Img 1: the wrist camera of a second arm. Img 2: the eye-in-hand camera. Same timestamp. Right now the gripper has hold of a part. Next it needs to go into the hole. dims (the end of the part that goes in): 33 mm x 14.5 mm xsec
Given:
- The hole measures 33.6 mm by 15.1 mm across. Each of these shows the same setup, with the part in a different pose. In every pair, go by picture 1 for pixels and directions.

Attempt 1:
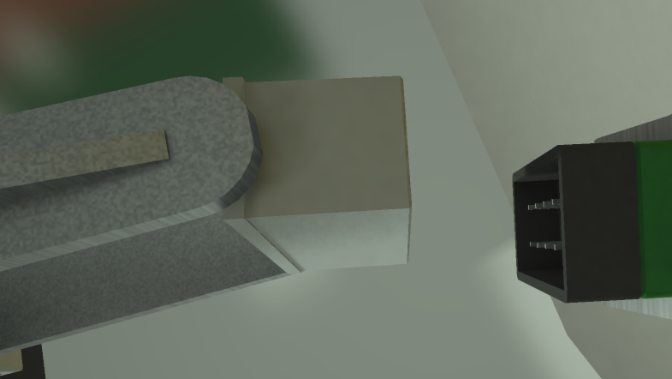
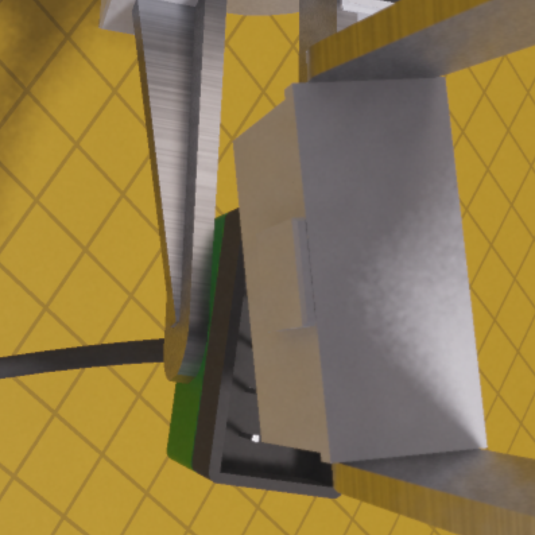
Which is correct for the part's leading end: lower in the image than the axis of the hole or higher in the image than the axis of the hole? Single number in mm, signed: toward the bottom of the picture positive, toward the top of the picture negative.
-6
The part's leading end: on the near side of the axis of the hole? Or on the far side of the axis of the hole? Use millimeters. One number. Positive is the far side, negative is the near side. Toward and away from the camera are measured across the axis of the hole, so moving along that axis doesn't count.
-6
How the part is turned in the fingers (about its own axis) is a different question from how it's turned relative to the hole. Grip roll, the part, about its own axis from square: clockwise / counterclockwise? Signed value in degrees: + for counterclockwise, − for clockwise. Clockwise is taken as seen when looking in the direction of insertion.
0

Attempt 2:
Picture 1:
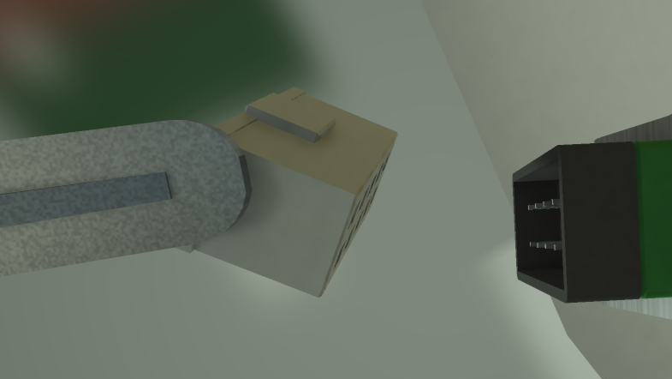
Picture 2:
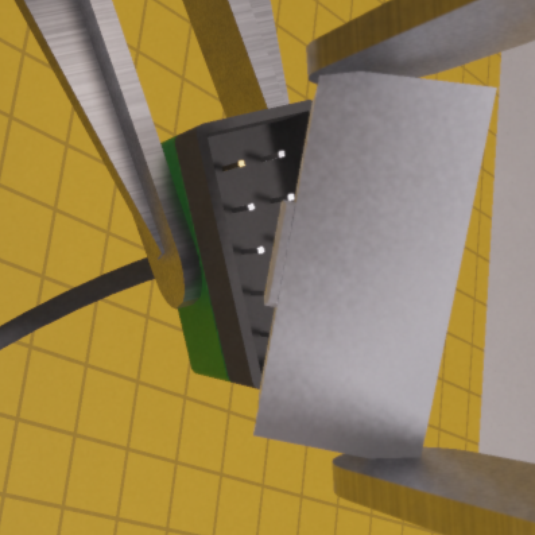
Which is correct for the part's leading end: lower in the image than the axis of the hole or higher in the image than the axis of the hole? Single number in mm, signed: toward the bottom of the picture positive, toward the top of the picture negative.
-4
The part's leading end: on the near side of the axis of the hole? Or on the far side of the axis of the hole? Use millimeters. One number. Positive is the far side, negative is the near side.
2
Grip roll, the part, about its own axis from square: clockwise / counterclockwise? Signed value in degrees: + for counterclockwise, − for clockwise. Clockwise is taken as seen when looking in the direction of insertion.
-14

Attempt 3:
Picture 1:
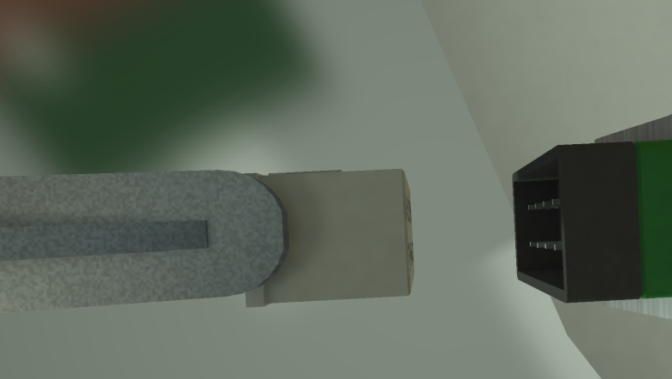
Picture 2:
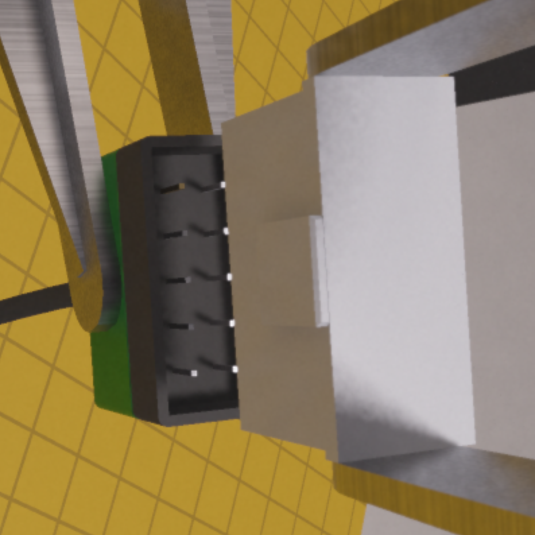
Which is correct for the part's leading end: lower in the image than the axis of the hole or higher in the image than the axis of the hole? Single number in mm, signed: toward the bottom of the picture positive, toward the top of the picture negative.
0
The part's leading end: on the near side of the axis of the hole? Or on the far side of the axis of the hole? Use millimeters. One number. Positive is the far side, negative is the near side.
0
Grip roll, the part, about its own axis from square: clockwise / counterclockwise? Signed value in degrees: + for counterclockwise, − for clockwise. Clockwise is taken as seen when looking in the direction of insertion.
0

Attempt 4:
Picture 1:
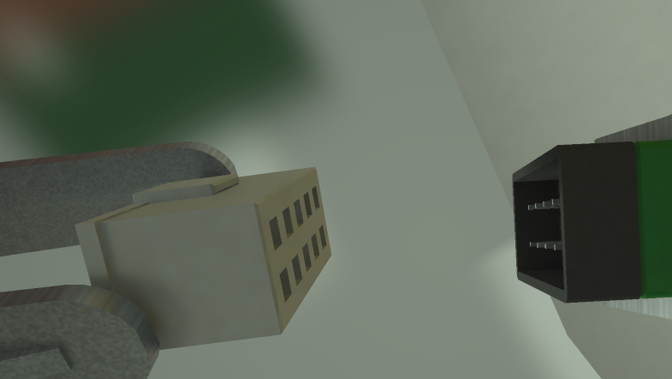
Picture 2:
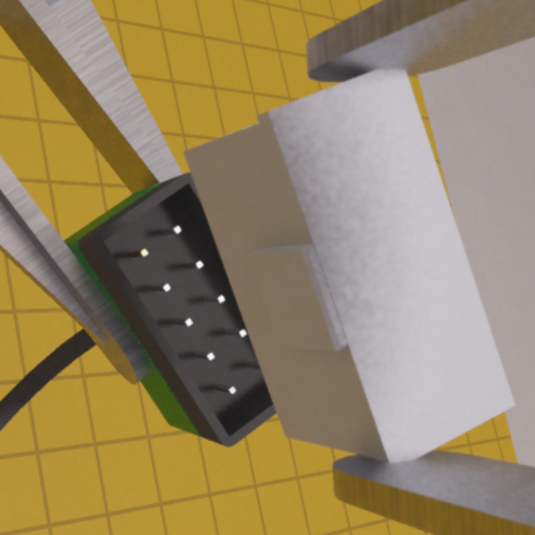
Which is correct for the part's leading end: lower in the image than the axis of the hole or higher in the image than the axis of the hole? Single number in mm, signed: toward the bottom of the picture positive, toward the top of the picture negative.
0
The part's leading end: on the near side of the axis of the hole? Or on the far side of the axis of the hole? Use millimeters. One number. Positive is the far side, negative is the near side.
-6
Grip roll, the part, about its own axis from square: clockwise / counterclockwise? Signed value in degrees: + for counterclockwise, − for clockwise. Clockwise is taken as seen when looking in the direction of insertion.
18
